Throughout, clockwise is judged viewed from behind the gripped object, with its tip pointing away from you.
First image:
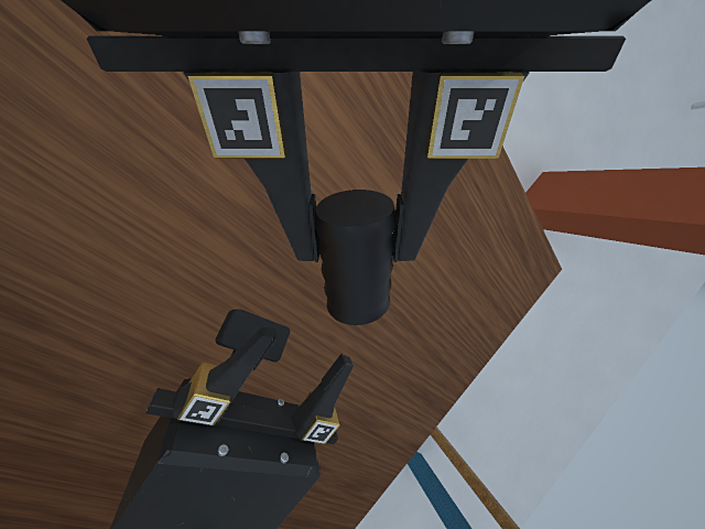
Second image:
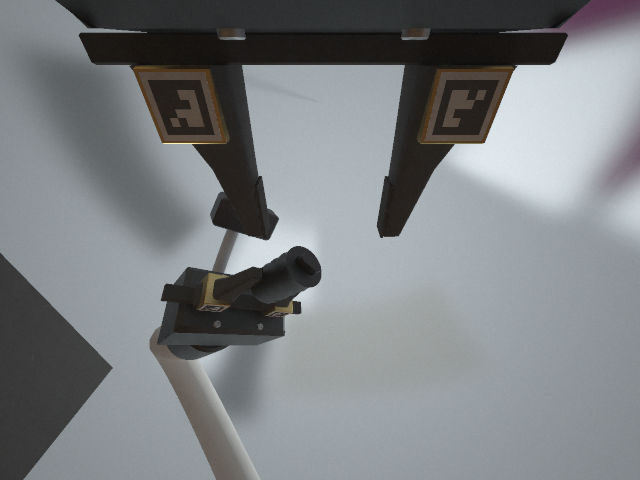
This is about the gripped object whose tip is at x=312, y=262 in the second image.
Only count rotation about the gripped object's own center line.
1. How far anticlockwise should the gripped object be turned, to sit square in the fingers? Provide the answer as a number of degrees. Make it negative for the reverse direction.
-26
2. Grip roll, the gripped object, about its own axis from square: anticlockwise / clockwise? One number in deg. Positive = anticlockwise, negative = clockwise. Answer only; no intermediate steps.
26
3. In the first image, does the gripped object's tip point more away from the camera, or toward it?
Away
